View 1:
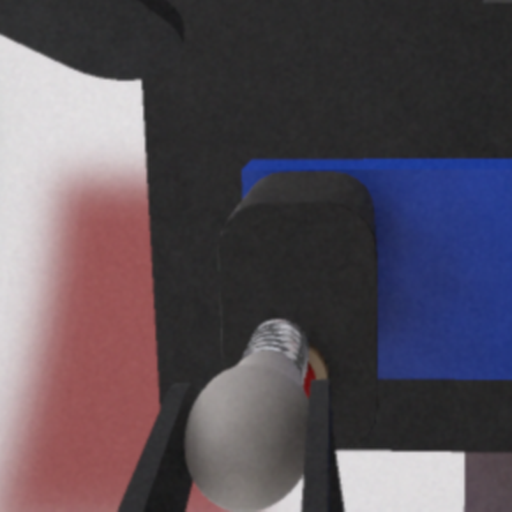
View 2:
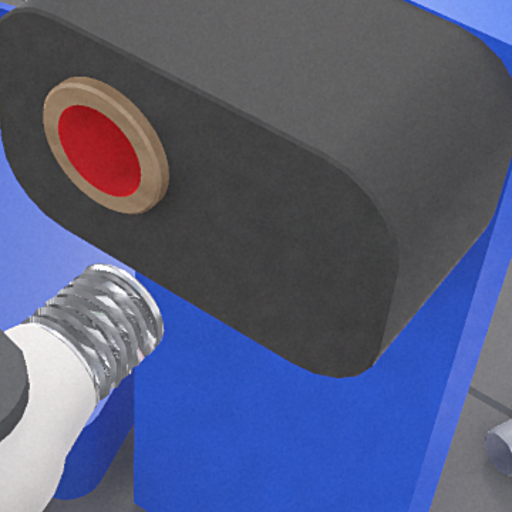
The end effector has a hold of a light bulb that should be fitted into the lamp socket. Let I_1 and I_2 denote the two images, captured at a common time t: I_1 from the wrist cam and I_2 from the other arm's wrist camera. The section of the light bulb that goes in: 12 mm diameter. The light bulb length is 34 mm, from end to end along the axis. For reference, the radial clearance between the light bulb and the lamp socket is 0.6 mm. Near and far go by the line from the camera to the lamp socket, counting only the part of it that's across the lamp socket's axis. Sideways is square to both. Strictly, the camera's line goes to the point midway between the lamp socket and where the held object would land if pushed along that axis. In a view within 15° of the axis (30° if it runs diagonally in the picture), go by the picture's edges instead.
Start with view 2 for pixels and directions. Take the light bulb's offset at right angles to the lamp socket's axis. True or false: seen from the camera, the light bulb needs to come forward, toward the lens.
False
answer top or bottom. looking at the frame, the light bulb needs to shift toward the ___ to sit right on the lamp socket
top
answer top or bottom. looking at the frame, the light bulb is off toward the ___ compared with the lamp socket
bottom
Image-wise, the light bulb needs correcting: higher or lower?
Higher
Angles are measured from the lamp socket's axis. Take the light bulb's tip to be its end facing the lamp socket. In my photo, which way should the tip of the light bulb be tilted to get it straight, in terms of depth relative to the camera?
Toward the camera
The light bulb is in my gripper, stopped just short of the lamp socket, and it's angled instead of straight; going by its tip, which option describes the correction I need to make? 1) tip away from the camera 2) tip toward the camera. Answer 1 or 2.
2
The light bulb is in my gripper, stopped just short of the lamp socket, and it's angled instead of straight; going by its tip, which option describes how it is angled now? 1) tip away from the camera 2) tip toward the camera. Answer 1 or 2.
1
